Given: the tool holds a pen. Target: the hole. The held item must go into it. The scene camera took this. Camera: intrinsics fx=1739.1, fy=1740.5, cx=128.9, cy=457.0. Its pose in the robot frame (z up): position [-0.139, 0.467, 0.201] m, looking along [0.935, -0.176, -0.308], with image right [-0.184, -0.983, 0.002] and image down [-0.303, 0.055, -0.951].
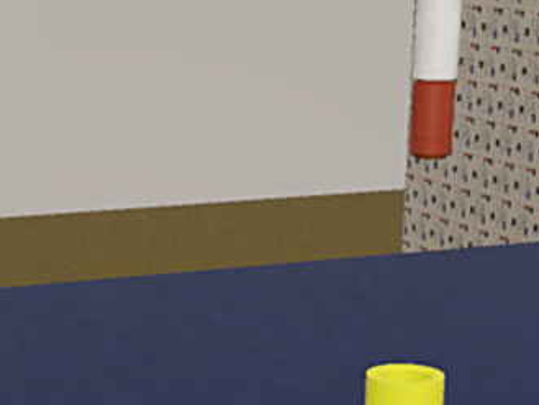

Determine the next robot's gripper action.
Shift the pen 2 mm left and 3 mm towards the camera. Then slide it straight in.

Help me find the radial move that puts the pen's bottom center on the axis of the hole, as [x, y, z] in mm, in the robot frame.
[-1.8, 3.1, 0.0]

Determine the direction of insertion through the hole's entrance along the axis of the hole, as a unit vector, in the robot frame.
[0.00, 0.00, -1.00]

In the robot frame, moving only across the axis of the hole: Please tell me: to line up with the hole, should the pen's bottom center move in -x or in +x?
-x

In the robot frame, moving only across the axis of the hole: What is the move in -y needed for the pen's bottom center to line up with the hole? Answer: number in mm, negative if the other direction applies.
-3
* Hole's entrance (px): (405, 374)
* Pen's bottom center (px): (429, 157)
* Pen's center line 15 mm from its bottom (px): (435, 71)
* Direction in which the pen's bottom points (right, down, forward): [-0.01, 0.95, 0.31]
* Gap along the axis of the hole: 39 mm
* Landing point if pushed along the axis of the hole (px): (418, 371)
